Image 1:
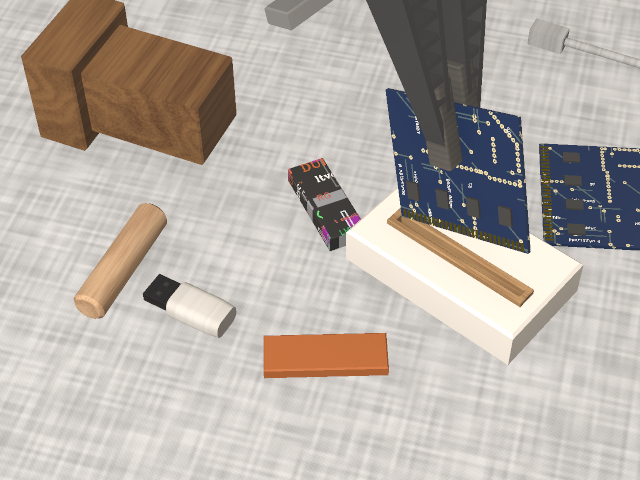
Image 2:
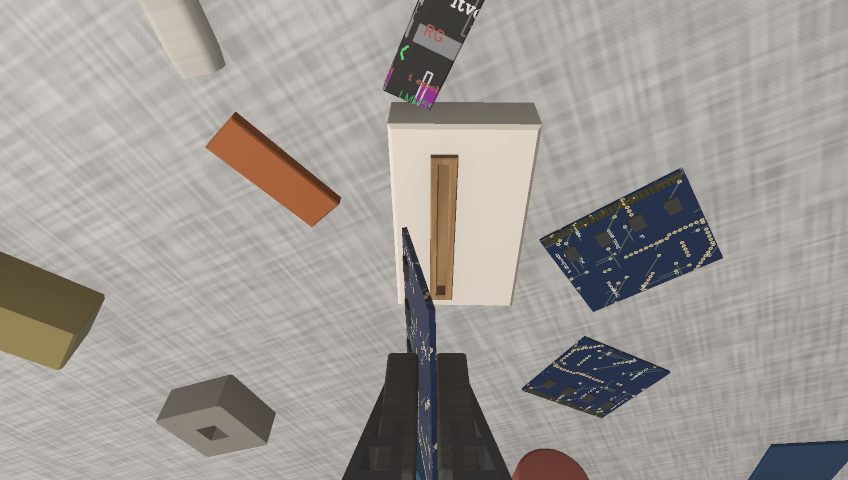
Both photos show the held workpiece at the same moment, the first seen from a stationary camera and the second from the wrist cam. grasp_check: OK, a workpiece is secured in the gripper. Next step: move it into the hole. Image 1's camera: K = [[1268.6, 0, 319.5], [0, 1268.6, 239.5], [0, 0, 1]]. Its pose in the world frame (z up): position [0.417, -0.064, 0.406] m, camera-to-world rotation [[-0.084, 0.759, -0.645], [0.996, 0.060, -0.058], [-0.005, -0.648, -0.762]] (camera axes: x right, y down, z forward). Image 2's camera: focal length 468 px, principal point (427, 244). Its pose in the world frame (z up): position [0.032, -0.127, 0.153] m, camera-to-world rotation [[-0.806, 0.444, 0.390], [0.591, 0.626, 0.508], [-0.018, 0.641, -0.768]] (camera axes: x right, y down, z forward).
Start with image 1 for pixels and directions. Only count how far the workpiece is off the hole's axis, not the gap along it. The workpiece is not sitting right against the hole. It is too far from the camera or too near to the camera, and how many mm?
Too near to the camera, by 14.0 mm.
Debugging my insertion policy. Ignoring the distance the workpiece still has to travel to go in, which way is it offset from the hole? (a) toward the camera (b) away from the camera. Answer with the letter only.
a
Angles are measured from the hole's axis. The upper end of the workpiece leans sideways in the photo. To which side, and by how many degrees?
Left, 11°
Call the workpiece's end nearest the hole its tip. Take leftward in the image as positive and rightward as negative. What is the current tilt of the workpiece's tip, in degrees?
-11°
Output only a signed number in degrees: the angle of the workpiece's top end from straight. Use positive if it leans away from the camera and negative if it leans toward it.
19
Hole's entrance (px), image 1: (458, 253)
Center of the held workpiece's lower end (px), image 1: (463, 233)
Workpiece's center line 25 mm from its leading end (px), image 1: (457, 174)
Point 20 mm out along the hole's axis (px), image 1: (463, 219)
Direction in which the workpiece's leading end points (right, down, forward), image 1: [0.14, 0.86, 0.49]
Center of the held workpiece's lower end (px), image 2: (408, 311)
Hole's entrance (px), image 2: (442, 238)
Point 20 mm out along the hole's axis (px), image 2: (443, 276)
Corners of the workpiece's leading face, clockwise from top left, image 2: (401, 230), (407, 229), (413, 382), (408, 382)
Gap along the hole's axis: 28.1 mm
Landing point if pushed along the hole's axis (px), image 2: (411, 254)
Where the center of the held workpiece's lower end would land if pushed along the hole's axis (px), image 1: (457, 281)
